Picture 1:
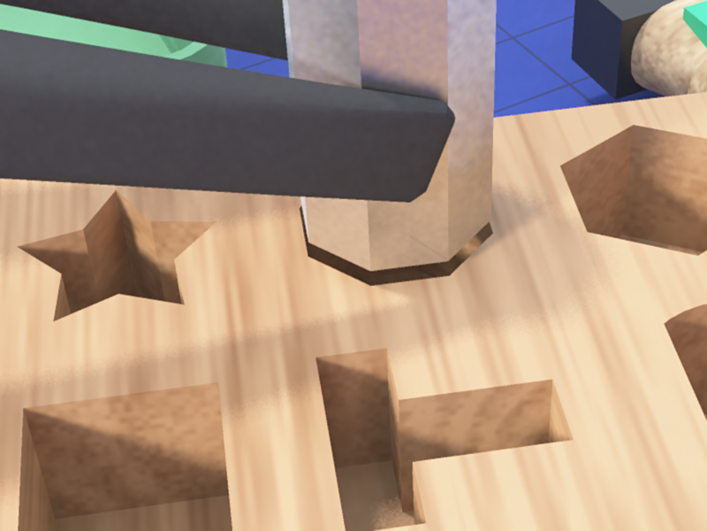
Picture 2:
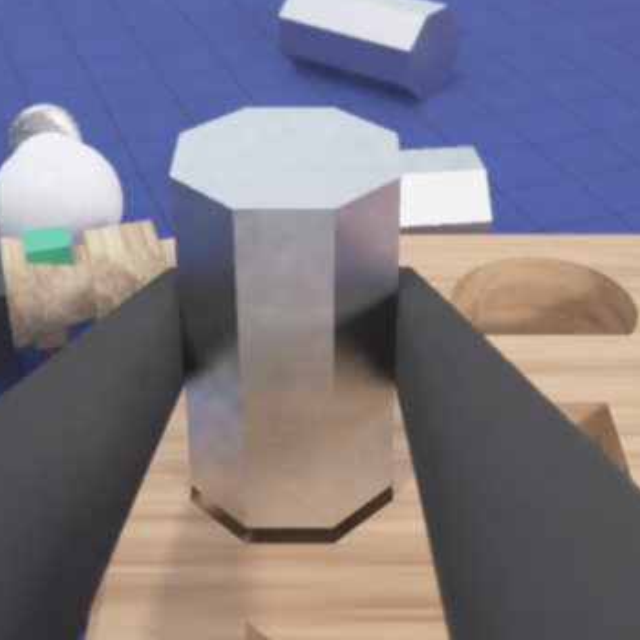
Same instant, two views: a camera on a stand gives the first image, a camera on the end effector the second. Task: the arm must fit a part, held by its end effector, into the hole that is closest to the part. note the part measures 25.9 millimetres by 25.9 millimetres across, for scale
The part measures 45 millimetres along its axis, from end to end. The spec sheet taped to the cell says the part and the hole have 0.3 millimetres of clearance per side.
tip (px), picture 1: (394, 206)
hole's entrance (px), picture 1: (394, 220)
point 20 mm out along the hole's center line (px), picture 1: (390, 105)
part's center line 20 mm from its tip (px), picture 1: (390, 90)
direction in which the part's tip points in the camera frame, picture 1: [0.05, 0.75, 0.66]
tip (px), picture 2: (292, 456)
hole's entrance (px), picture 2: (292, 471)
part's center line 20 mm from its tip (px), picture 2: (290, 333)
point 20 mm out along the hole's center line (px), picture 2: (290, 349)
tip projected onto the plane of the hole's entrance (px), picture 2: (292, 471)
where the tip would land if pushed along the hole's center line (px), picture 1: (394, 220)
